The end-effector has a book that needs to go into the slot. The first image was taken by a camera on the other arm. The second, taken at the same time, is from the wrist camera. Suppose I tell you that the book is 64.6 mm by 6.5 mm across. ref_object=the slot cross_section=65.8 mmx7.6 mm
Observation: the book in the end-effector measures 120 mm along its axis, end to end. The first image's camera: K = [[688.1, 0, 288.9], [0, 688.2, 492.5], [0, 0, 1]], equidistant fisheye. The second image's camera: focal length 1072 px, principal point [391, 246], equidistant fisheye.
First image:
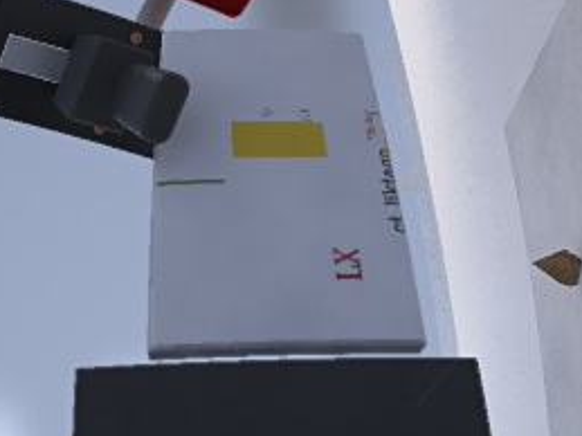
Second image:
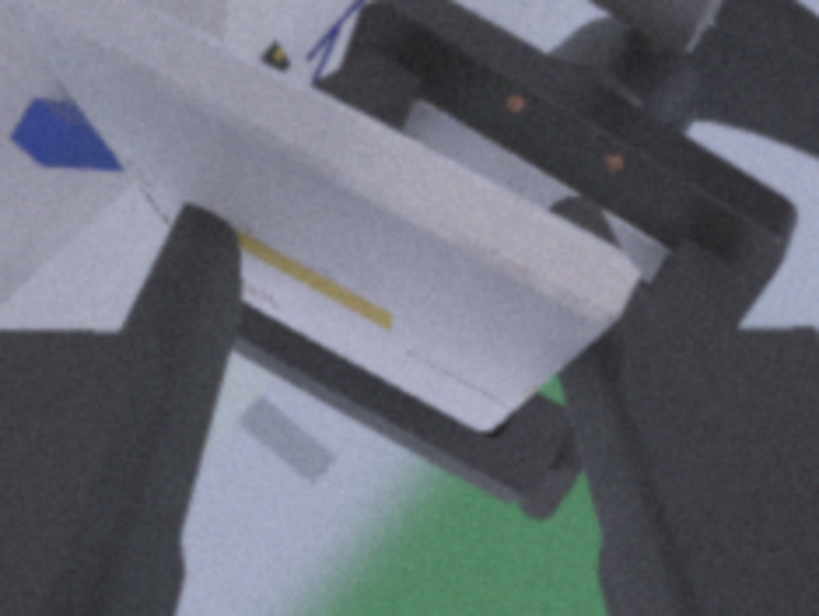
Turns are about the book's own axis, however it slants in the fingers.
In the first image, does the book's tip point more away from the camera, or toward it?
toward
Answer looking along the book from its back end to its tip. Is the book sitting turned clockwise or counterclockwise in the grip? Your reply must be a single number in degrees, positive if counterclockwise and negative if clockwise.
-29
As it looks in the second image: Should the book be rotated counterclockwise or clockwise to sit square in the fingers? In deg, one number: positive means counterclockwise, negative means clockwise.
29
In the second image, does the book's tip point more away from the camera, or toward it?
away
